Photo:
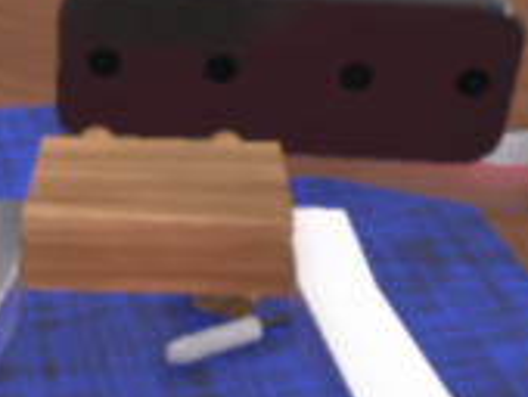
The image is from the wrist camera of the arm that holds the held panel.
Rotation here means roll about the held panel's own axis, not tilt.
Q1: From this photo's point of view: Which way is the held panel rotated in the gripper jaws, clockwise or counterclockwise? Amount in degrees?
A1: 0°
